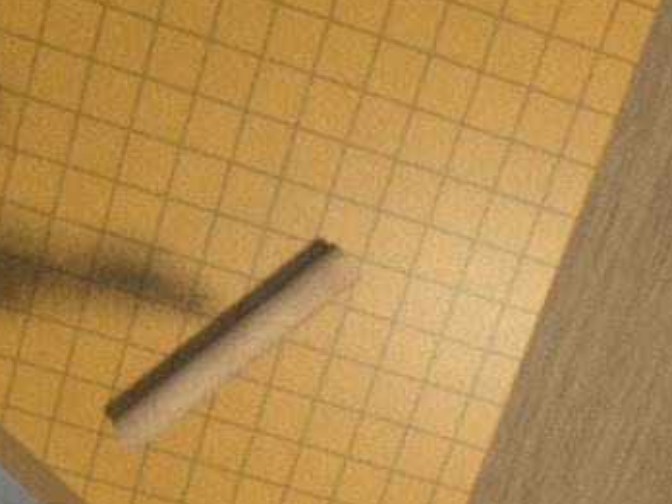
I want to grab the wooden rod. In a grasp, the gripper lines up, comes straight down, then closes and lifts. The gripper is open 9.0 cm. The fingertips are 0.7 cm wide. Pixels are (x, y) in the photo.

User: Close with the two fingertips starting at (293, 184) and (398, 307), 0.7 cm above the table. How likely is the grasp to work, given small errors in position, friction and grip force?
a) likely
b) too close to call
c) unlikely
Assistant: b
